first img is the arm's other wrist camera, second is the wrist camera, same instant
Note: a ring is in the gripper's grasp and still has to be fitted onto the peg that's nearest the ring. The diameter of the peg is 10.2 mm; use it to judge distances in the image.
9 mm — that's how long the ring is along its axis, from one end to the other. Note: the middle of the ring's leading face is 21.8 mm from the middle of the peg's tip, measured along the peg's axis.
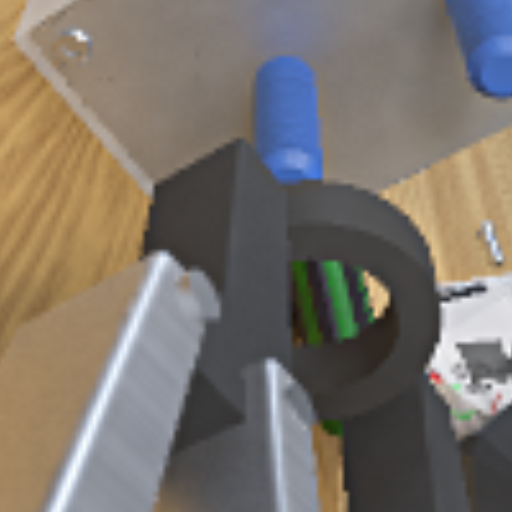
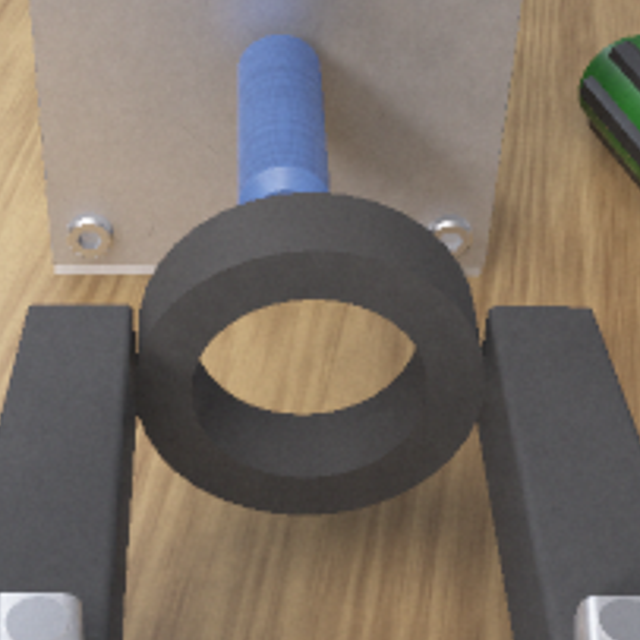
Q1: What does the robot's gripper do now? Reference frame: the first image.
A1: It's lined up and straight, so push it straight on.
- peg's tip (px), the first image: [288, 186]
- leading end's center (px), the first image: [308, 282]
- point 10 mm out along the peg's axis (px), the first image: [290, 227]
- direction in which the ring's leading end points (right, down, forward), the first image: [0.00, -0.68, 0.74]
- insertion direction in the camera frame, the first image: [0.00, -0.68, 0.74]
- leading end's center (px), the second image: [306, 330]
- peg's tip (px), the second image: [285, 215]
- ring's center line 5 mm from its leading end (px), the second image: [307, 363]
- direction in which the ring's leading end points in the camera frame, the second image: [0.00, -0.68, 0.73]
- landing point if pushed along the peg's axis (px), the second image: [299, 203]
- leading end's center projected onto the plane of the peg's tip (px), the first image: [303, 188]
